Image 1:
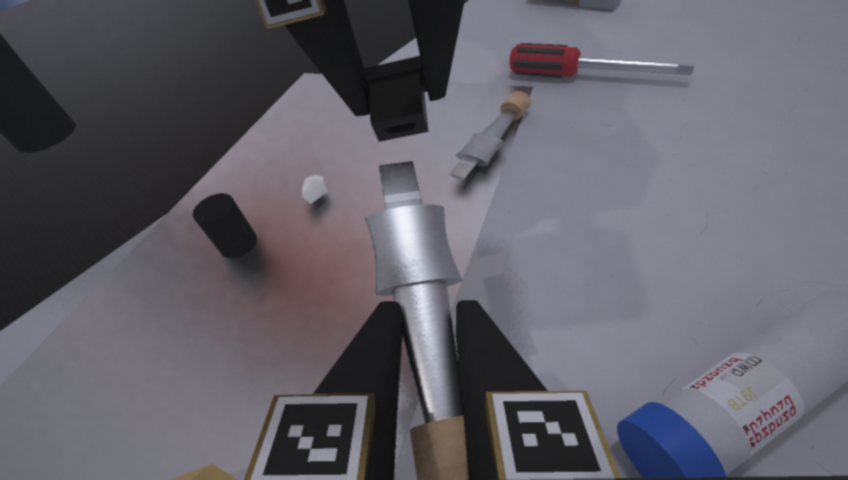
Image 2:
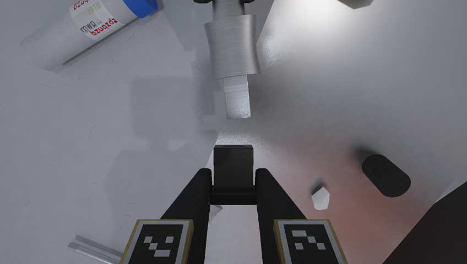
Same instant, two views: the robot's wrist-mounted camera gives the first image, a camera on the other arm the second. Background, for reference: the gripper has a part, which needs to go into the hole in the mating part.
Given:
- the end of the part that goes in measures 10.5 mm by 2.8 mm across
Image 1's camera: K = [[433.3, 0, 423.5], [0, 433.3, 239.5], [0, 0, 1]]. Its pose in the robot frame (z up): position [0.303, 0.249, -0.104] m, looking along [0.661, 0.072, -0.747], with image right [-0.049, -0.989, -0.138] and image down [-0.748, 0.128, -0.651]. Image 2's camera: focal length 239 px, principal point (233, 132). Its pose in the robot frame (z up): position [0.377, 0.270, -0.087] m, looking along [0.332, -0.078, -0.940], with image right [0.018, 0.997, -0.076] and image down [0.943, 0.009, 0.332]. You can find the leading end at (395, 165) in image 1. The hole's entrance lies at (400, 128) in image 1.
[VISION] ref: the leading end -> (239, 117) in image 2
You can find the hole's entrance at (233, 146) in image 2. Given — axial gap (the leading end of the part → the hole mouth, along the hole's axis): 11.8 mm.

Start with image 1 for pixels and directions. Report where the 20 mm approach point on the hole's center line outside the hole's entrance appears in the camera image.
(403, 181)
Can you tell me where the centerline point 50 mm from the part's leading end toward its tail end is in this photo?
(426, 323)
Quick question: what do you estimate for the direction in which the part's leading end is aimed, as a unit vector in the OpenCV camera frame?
[-0.18, -0.85, 0.50]
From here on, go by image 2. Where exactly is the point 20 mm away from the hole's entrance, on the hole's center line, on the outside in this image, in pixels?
(233, 98)
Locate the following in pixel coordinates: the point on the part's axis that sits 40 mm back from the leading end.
(229, 21)
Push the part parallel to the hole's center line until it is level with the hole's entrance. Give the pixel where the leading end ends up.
(239, 145)
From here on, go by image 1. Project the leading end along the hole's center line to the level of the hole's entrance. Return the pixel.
(394, 135)
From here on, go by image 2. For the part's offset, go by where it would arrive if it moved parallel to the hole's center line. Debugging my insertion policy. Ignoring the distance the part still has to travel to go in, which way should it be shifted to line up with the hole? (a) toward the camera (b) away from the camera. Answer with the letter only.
a
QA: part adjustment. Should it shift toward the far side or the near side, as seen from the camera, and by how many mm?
Near side, 3 mm
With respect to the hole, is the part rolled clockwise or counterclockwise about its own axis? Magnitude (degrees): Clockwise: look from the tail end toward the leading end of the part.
Clockwise, 13°
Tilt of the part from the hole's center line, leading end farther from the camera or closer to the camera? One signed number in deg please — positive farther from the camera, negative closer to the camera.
1
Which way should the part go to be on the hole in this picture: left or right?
left
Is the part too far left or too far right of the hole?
right
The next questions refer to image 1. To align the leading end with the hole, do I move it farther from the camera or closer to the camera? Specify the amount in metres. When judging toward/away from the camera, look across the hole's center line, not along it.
Closer, 0.003 m
